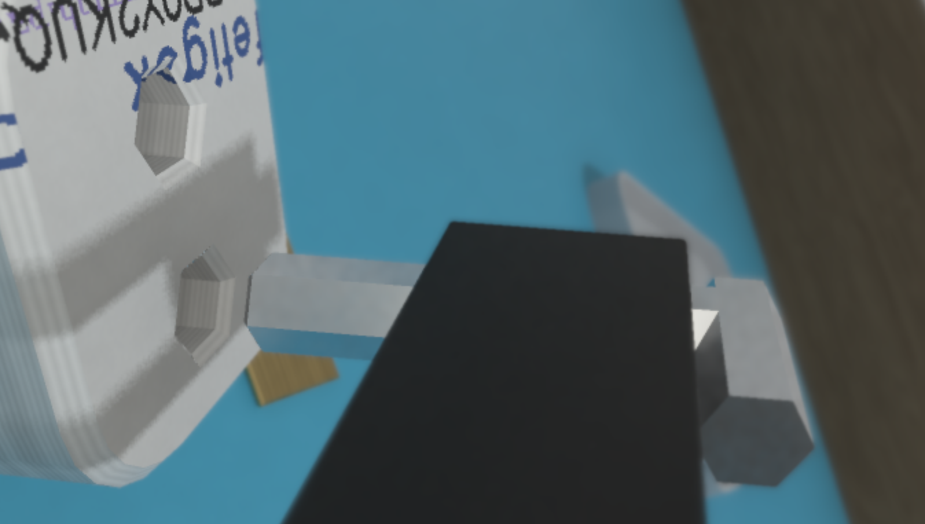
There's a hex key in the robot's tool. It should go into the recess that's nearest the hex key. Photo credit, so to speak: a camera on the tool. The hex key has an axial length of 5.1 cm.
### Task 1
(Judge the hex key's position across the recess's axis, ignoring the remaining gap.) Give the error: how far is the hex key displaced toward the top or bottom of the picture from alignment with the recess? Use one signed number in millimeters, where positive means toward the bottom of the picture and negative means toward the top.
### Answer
-0.9 mm
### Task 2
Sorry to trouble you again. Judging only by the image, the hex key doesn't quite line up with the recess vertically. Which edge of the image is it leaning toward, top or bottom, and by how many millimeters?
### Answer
Top, 0.9 mm
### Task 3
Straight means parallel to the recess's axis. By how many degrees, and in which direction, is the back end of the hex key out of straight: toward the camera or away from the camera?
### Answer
2°, away from the camera
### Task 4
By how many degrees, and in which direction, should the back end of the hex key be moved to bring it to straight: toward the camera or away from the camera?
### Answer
2°, toward the camera
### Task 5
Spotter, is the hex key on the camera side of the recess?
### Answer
Yes
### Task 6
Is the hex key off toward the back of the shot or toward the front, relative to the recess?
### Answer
Toward the front
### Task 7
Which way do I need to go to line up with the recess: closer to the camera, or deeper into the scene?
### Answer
Deeper into the scene.
